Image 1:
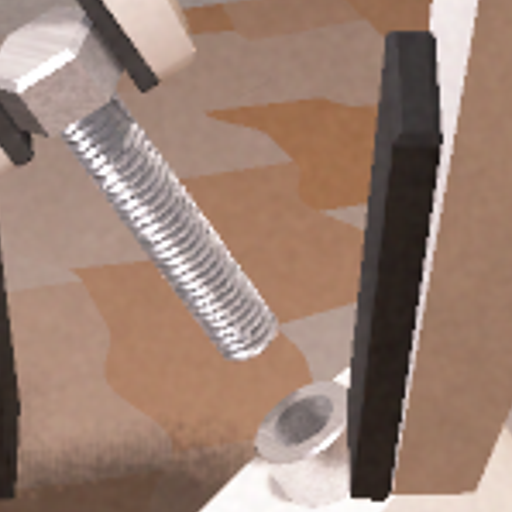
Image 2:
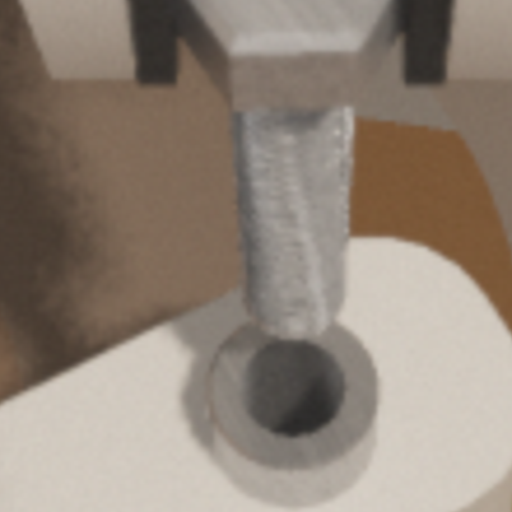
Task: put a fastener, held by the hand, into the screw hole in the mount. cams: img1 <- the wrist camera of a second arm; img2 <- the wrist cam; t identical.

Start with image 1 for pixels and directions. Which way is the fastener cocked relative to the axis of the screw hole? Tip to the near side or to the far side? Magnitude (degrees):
Far side, 2°
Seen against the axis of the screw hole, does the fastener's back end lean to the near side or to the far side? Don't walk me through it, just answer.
Near side
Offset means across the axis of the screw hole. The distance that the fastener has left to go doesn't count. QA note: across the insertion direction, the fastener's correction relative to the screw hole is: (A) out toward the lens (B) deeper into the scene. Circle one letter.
A
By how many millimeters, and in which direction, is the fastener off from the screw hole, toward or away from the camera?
2.2 mm away from the camera
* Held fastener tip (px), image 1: (250, 338)
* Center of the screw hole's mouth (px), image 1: (302, 420)
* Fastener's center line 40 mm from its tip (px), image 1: (67, 85)
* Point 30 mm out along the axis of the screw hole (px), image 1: (172, 238)
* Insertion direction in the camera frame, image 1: [0.52, 0.68, 0.52]
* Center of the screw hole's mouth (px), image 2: (292, 387)
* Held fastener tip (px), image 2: (293, 291)
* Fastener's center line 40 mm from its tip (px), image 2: (290, 6)
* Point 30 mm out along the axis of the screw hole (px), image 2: (290, 201)
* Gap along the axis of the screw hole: 12.1 mm
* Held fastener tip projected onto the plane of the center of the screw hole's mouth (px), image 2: (294, 360)
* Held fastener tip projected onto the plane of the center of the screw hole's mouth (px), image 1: (300, 409)
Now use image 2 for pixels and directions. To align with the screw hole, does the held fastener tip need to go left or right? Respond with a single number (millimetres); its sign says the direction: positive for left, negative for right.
0.1
